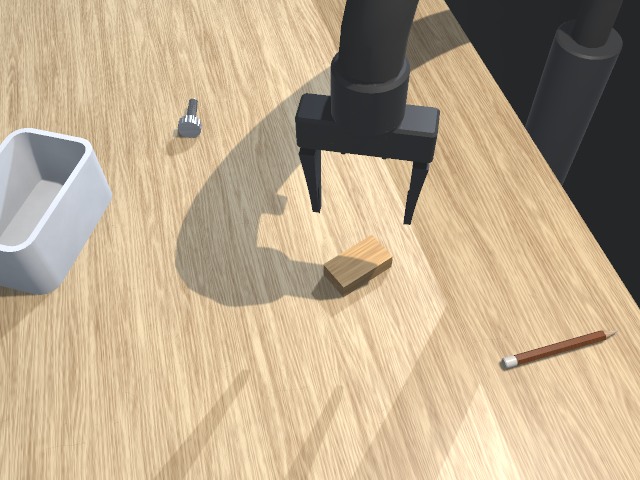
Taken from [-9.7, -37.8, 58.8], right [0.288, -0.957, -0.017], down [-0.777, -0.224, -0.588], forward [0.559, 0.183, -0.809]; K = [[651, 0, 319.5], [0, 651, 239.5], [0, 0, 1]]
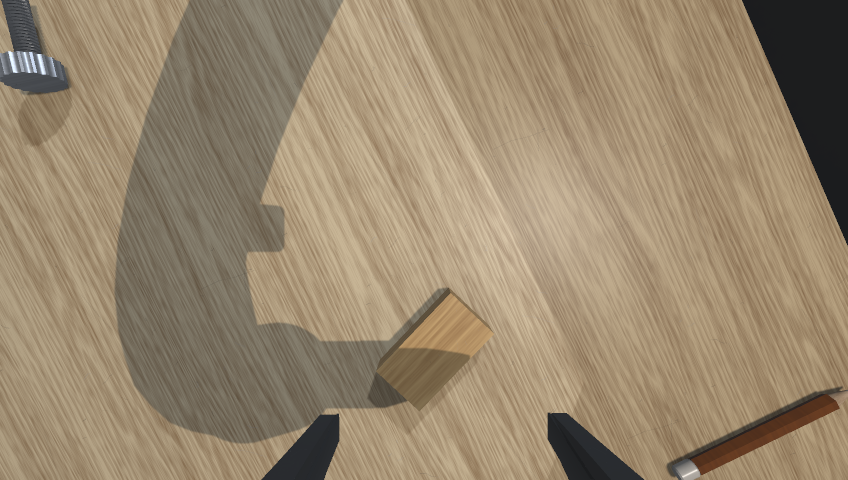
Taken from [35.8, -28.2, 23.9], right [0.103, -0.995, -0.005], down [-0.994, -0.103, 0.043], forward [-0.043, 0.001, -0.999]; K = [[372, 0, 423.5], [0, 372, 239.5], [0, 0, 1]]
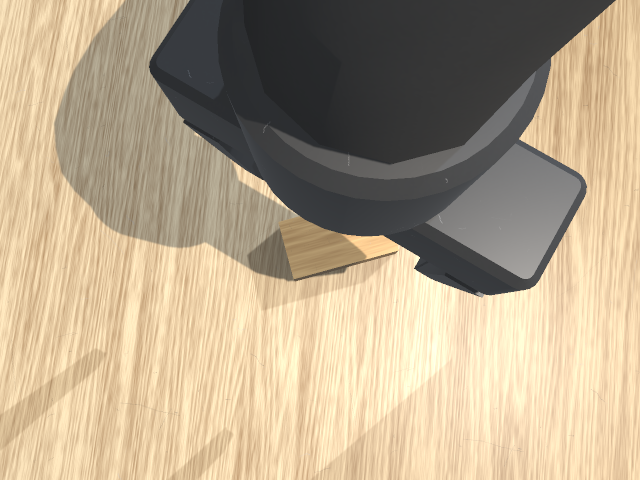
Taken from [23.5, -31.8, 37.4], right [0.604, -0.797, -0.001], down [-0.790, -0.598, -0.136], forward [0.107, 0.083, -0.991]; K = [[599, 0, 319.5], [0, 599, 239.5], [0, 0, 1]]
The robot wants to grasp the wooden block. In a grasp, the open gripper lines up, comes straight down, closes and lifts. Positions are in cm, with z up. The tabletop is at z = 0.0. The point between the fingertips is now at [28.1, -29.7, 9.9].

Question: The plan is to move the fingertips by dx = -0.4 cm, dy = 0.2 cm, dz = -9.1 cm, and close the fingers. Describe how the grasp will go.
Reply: It's held firmly, and lifts cleanly.
